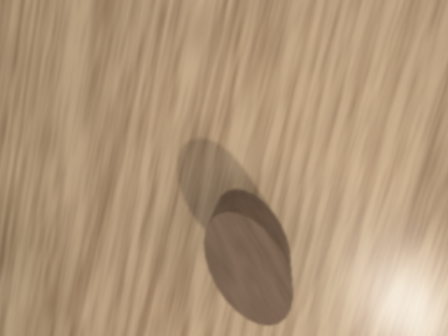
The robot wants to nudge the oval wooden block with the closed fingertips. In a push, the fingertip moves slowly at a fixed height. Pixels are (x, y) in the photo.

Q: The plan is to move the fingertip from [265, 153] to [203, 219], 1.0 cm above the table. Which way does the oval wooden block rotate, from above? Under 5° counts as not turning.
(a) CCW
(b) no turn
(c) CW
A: a
